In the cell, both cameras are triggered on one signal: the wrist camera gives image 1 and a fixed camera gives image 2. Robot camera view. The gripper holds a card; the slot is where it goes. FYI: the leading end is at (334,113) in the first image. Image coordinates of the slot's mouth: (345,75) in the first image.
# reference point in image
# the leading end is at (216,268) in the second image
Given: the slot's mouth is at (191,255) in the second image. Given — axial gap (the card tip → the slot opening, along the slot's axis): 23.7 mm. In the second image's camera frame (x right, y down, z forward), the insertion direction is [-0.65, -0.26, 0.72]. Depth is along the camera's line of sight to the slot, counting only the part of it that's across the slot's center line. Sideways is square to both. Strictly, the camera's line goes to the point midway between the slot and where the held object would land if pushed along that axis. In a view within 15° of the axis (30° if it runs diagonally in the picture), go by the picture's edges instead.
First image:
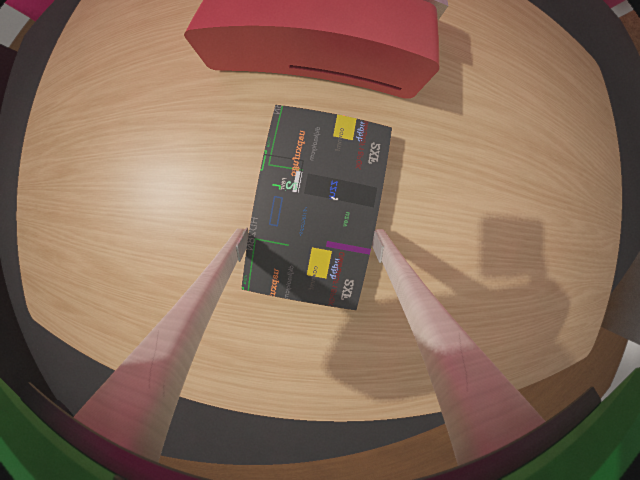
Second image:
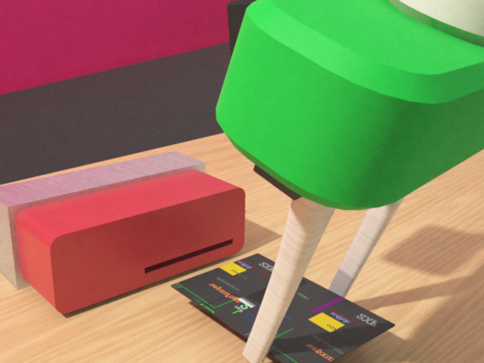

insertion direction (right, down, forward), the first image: [0.19, -0.98, -0.09]
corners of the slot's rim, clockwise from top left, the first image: (288,64), (402,88), (399,91), (288,68)
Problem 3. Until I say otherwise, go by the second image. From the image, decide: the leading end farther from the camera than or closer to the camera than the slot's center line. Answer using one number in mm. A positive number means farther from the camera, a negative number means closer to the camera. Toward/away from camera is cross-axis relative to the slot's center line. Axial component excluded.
-2.9
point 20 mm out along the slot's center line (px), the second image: (214,269)
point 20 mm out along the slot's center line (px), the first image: (339,109)
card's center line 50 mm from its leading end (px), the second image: (288,311)
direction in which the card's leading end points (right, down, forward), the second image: [-0.65, -0.26, 0.72]
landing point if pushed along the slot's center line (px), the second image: (188,252)
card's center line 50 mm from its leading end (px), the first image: (313,222)
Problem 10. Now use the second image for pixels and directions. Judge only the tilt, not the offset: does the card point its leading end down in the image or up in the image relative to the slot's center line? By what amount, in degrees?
0 degrees
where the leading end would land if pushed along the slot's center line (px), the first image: (342,72)
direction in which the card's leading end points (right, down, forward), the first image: [0.19, -0.98, -0.09]
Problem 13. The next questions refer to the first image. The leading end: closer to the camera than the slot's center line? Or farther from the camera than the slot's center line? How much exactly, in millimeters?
closer, 2.4 mm
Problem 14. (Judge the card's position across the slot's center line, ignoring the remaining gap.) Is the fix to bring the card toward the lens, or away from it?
Away from the lens, 2.4 mm.
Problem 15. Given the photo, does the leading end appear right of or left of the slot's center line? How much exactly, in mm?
left, 1.8 mm
